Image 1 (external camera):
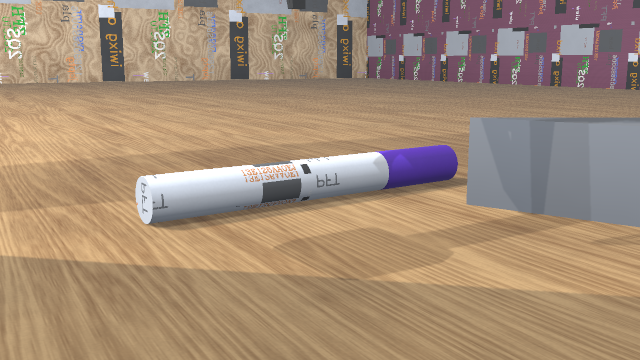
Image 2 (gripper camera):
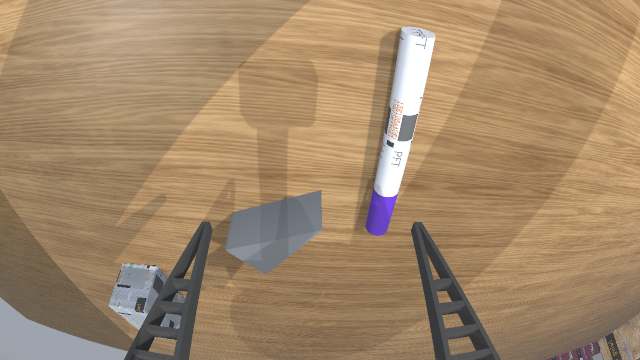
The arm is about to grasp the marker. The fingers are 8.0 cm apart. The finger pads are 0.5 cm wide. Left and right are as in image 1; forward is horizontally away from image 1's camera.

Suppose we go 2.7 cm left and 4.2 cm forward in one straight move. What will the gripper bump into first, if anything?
Nothing
